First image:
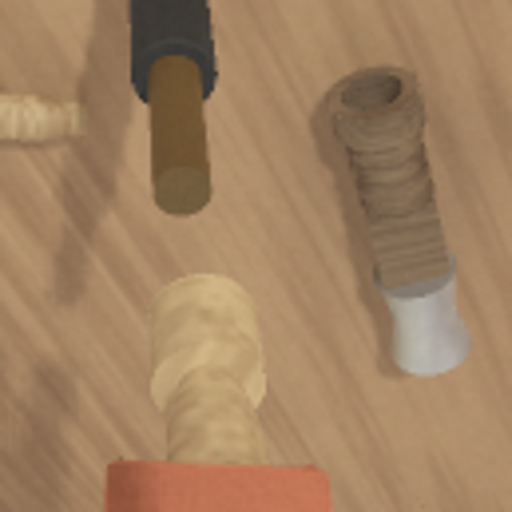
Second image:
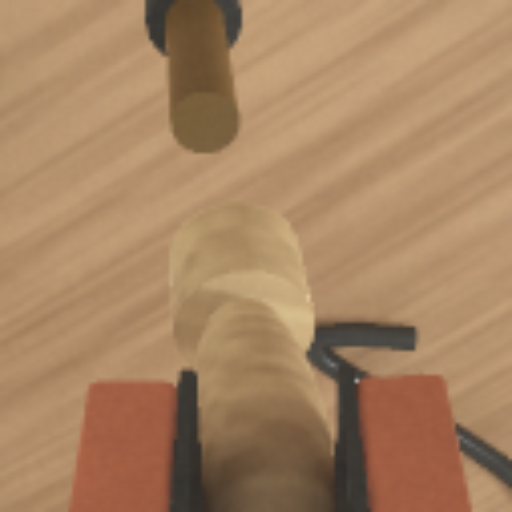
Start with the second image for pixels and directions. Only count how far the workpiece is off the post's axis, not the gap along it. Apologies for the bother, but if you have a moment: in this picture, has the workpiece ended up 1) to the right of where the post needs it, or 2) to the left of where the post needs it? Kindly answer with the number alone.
1
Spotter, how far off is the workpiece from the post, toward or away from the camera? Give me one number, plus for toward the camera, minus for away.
-1.2 mm
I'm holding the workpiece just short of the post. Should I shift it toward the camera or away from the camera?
I should shift it toward the camera.
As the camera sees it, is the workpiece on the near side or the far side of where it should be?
the far side
